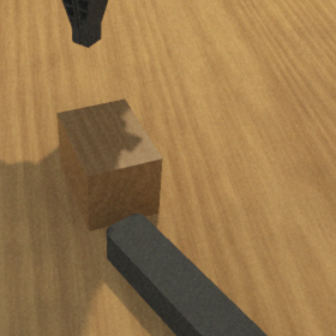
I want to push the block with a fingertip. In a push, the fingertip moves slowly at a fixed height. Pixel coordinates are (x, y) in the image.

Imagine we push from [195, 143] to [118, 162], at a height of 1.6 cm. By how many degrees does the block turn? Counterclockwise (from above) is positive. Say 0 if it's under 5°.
26
